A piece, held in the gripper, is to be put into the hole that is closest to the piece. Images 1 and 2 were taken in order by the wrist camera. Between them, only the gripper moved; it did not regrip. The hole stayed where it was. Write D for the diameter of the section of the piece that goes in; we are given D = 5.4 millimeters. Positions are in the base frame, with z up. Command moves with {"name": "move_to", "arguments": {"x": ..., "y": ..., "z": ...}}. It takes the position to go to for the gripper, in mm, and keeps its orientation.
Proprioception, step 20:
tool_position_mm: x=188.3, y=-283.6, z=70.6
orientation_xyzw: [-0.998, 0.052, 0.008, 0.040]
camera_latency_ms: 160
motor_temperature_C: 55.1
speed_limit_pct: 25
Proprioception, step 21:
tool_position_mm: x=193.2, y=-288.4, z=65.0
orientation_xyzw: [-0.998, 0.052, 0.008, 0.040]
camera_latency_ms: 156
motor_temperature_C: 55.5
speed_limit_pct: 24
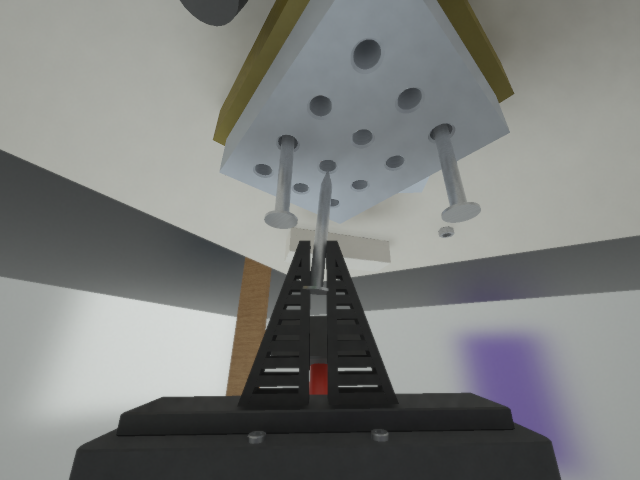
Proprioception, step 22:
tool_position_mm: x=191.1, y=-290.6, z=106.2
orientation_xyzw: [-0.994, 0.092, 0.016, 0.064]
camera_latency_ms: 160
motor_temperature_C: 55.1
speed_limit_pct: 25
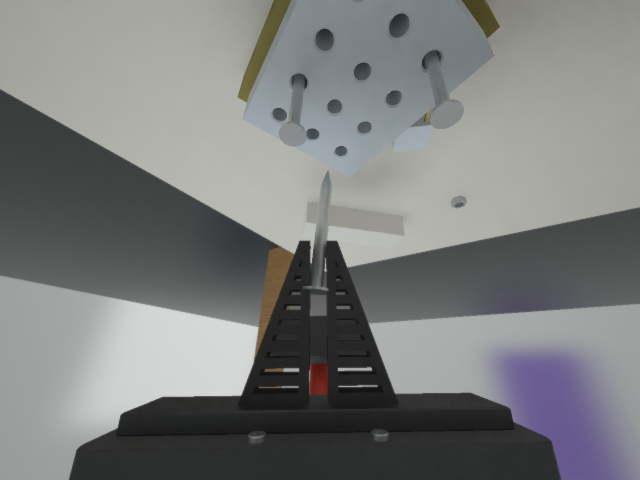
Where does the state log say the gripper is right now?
x=191.1, y=-290.6, z=106.2
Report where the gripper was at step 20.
x=188.3, y=-283.6, z=70.6
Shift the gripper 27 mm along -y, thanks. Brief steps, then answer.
Now at x=191.1, y=-290.6, z=106.2
Move by x=0.0, y=-27.0, z=0.0
x: 191.1 + 0.0 = 191.1
y: -290.6 - 27.0 = -317.6
z: 106.2 + 0.0 = 106.2
=> {"name": "move_to", "arguments": {"x": 191.1, "y": -317.6, "z": 106.2}}
